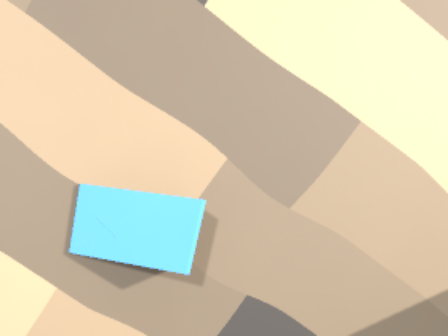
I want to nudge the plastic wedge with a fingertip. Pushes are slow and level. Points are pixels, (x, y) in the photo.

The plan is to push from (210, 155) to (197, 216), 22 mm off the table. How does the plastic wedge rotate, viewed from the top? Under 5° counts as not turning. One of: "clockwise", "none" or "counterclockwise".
clockwise
